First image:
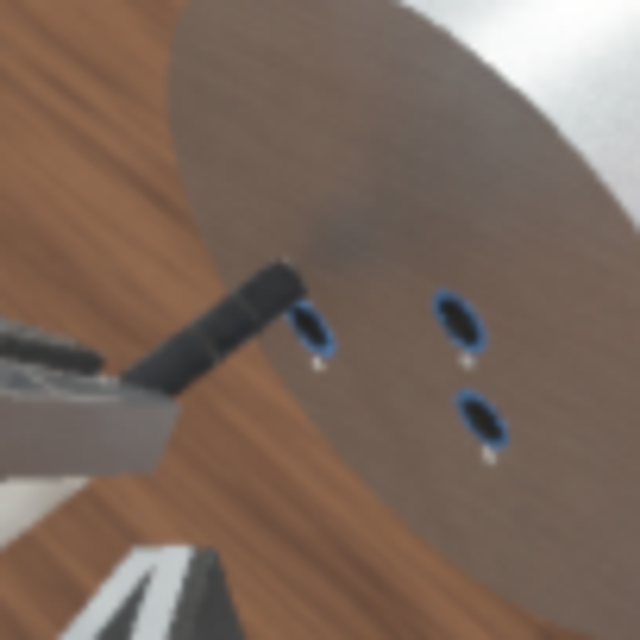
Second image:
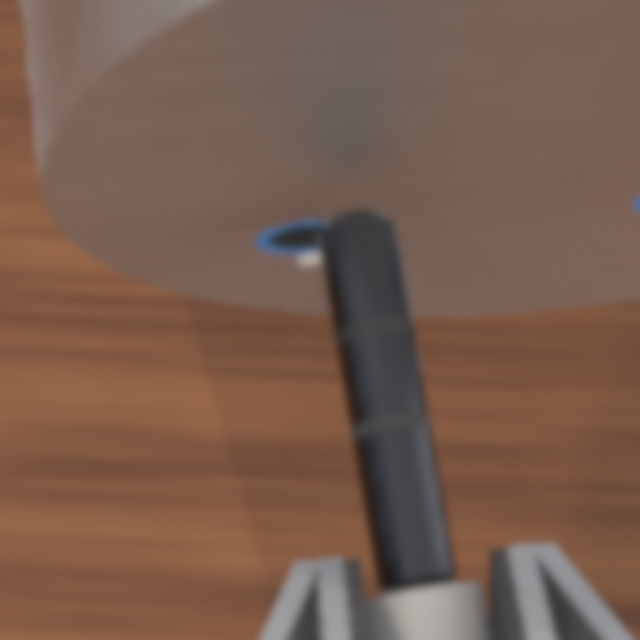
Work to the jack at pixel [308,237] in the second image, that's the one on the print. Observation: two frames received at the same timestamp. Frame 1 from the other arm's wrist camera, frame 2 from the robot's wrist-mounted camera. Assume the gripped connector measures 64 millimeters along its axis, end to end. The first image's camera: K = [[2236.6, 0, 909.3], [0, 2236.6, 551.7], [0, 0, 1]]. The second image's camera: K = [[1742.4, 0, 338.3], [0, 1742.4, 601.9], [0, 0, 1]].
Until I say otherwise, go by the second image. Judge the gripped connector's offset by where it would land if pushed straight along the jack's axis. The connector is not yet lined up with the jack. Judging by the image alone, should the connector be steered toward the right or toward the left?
Toward the left

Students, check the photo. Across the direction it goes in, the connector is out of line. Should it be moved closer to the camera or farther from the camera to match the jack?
Farther

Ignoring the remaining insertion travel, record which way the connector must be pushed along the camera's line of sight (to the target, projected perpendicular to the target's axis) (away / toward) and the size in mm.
Away, 11.8 mm

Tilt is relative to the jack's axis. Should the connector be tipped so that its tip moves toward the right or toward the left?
Its tip should move toward the right.

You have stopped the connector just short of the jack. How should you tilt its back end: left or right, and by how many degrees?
Left, 3°

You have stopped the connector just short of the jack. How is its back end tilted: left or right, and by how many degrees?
Right, 3°
